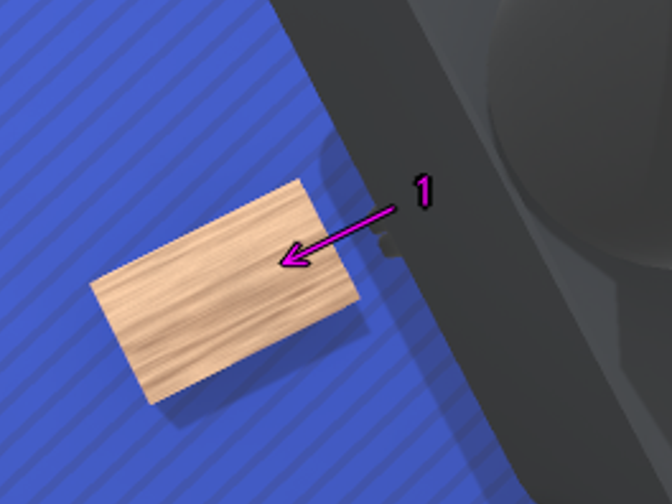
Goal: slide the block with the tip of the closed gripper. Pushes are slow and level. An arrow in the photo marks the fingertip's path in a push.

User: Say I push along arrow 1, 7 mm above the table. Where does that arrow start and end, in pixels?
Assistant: From (392, 208) to (284, 263)

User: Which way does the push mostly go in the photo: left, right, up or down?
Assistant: left

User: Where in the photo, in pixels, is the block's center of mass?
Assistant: (220, 295)

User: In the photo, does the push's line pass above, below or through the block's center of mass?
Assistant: Through it

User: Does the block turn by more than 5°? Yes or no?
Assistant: No
